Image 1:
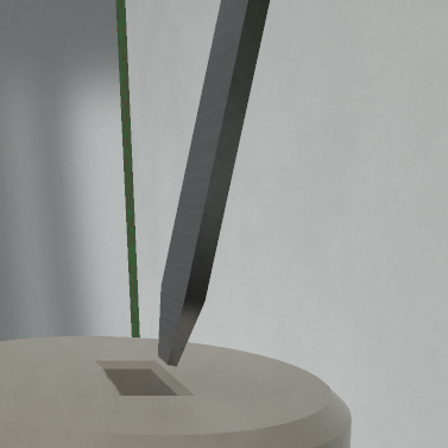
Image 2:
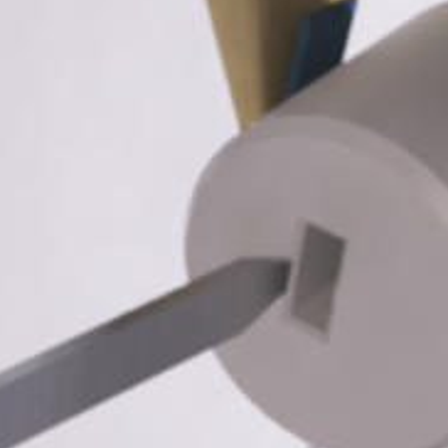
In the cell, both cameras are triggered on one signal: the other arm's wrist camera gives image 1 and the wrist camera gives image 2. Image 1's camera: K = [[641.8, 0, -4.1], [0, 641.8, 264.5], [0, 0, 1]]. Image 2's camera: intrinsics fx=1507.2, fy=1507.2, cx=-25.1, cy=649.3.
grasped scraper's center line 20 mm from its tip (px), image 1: (203, 189)
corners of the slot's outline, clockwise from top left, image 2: (302, 225), (341, 243), (322, 337), (285, 318)
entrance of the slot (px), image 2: (312, 282)
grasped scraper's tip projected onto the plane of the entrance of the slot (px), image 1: (166, 378)
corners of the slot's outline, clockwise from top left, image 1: (103, 362), (150, 362), (184, 393), (126, 393)

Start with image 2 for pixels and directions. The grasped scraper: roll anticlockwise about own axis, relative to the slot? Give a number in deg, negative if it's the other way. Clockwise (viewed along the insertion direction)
-1.4
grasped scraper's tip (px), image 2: (286, 274)
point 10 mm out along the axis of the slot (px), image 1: (140, 291)
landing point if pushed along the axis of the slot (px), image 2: (295, 267)

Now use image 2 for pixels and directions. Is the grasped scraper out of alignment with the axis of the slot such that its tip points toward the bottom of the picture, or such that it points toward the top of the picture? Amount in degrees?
down, 9.1°

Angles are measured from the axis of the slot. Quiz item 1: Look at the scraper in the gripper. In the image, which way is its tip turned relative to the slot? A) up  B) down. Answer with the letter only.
B
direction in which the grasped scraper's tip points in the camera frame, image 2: [0.81, -0.45, 0.38]
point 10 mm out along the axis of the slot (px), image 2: (267, 317)

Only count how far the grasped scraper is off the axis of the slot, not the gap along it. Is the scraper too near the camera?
No
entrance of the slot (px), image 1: (139, 376)

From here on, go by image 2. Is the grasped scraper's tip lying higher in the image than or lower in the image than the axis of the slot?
higher

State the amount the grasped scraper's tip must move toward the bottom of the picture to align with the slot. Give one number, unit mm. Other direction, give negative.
3.0

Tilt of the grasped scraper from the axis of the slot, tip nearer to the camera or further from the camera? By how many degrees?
nearer, 5.6°

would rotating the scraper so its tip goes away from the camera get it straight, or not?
yes
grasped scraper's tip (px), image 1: (166, 361)
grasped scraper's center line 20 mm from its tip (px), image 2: (172, 330)
